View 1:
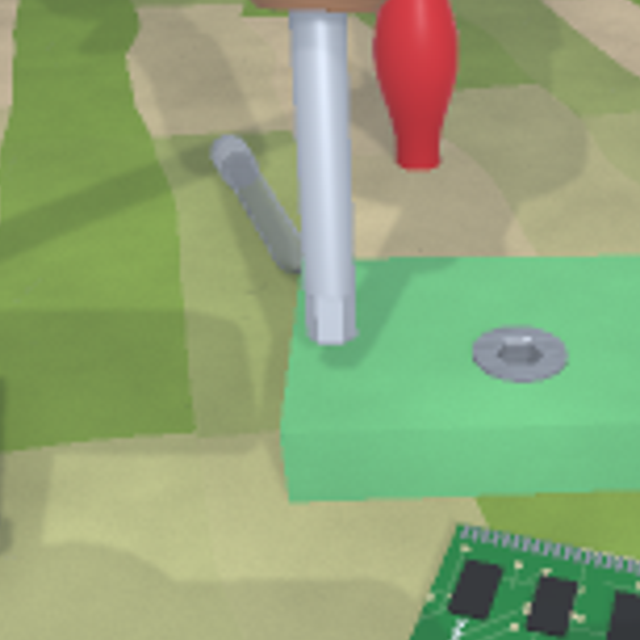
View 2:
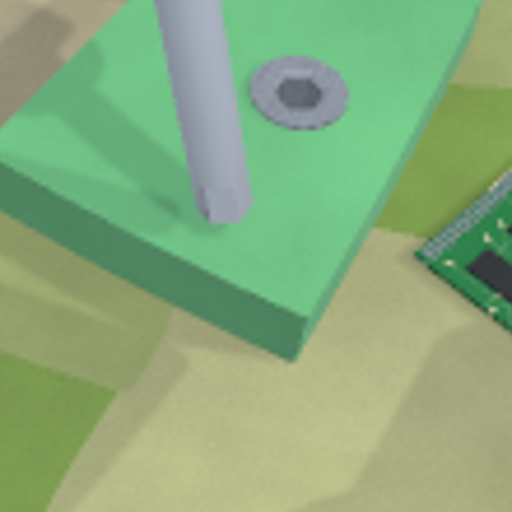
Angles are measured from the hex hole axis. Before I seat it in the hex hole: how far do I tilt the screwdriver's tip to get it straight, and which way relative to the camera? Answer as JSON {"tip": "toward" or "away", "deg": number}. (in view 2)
{"tip": "away", "deg": 6}
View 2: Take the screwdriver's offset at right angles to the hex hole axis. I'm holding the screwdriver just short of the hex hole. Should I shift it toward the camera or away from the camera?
I should shift it away from the camera.
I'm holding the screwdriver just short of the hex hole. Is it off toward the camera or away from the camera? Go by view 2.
It's off toward the camera.
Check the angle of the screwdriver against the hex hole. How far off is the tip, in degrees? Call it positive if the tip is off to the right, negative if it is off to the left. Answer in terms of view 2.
+13°
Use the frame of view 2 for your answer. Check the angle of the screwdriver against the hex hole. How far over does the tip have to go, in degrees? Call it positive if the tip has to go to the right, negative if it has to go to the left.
-13°
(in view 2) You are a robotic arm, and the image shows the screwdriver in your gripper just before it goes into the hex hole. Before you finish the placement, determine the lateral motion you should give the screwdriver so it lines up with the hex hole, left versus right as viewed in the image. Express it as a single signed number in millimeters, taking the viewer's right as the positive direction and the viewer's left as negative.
+10 mm
